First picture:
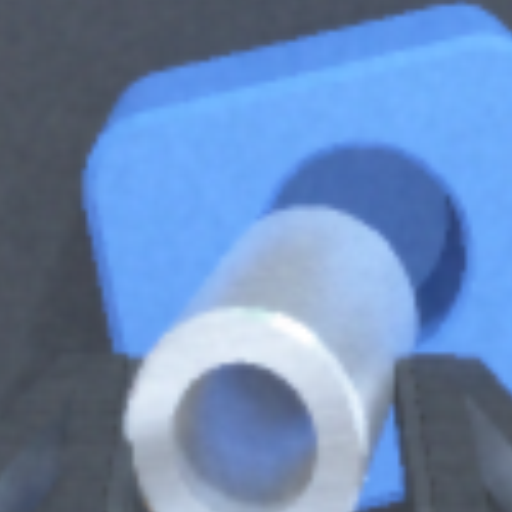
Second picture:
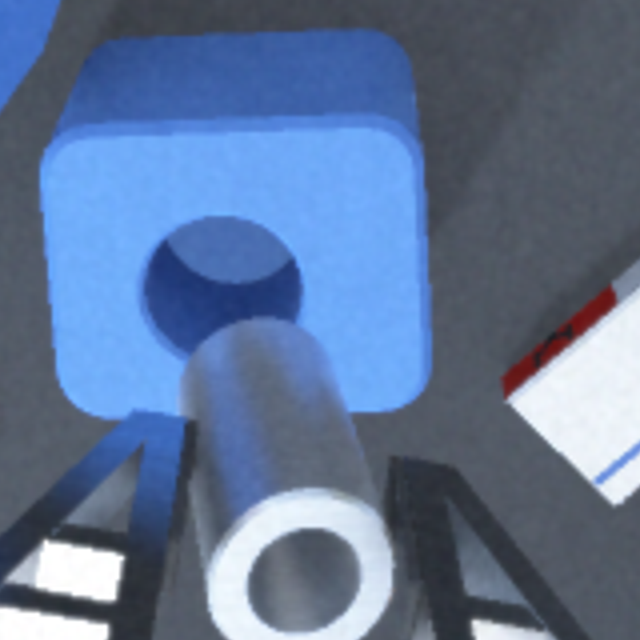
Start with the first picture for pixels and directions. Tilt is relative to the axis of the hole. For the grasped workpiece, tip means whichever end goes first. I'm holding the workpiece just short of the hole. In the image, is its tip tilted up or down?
Up

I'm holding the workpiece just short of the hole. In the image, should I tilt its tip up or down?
Down

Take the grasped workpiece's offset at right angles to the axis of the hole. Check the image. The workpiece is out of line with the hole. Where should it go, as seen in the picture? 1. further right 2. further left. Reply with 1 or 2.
1

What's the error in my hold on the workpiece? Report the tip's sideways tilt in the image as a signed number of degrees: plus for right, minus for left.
11.3°

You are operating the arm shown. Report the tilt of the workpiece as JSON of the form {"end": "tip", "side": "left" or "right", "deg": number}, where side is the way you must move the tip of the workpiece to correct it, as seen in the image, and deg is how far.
{"end": "tip", "side": "left", "deg": 11.3}

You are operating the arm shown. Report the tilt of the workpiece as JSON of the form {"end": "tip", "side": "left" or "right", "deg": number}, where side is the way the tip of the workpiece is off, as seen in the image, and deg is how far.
{"end": "tip", "side": "right", "deg": 11.3}
